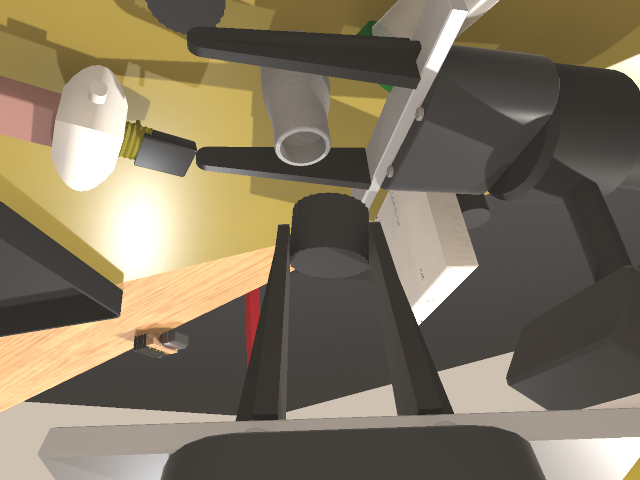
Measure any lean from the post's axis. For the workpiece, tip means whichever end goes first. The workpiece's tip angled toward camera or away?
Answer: toward

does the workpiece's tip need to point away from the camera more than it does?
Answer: yes

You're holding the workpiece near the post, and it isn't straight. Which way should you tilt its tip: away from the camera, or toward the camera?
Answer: away

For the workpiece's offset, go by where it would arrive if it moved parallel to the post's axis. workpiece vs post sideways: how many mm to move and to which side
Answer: 7 mm, left

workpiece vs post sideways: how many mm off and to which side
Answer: 7 mm, right

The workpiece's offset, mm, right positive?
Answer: 7 mm

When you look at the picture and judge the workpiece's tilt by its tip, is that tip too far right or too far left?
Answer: The tip is too far right.

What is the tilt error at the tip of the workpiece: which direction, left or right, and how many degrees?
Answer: Right, 9°

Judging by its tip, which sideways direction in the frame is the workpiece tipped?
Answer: Right
